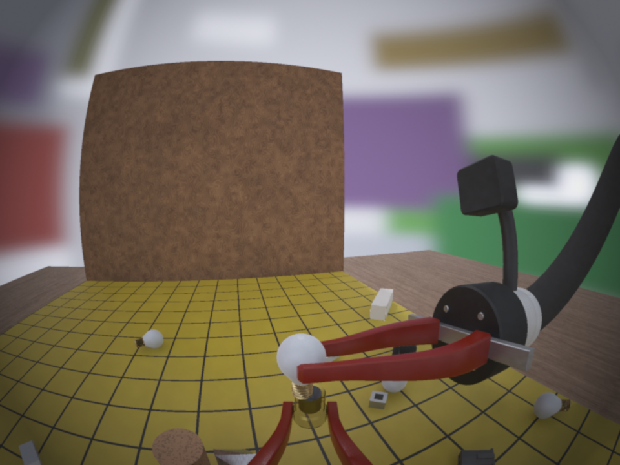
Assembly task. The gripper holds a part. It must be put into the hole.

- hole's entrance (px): [309, 392]
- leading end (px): [302, 392]
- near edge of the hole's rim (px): [310, 400]
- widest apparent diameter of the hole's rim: 24 px
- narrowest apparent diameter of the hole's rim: 16 px
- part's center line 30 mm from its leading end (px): [301, 352]
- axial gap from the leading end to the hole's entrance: 1.0 mm
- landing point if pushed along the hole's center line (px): [302, 394]

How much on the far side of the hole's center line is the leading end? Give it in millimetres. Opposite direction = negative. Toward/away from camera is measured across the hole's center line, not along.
-1.0

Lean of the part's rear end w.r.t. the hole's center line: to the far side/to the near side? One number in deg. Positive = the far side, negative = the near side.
0.0
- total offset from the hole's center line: 4.4 mm
